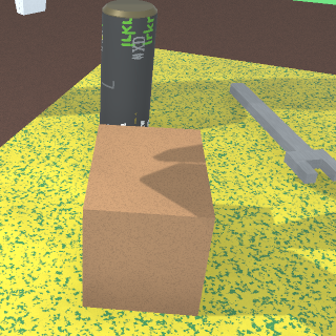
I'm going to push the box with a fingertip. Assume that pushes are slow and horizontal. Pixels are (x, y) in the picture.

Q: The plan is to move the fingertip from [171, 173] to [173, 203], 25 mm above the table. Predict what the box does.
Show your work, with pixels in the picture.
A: In the picture, it goes mostly down.
The center of mass is at [144, 213]. Projected to the push's height, it's at [143, 230].
The push's line passes right of the center of mass.
Pushing down, right of the center of mass, turns it clockwise.
Answer: It slides, and turns clockwise by about 15° (seen from above).
